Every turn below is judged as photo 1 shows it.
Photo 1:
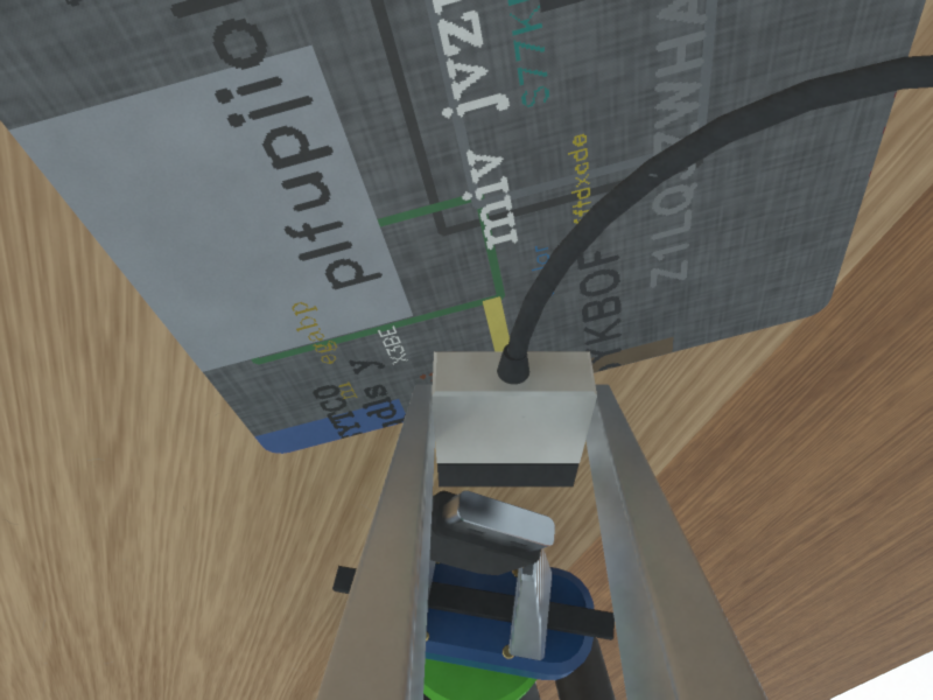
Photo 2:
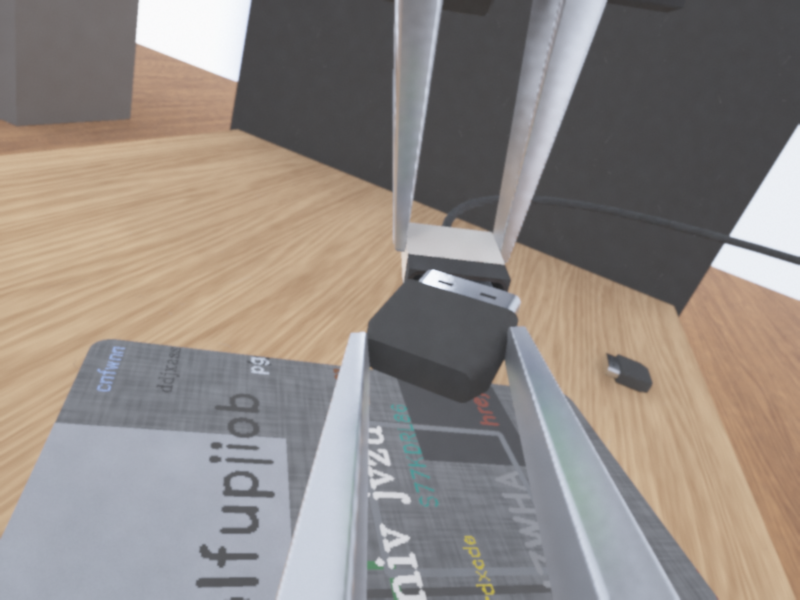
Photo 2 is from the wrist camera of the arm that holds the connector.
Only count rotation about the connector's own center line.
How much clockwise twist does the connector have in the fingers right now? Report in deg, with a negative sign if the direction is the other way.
-3
